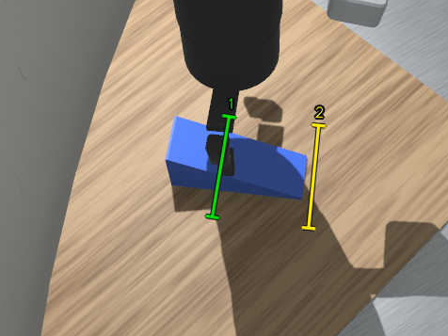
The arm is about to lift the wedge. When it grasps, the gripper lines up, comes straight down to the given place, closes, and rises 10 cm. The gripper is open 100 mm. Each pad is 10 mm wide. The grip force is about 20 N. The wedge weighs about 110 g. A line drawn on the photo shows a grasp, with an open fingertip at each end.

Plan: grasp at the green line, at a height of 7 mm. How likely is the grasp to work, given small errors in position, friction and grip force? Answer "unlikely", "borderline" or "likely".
likely
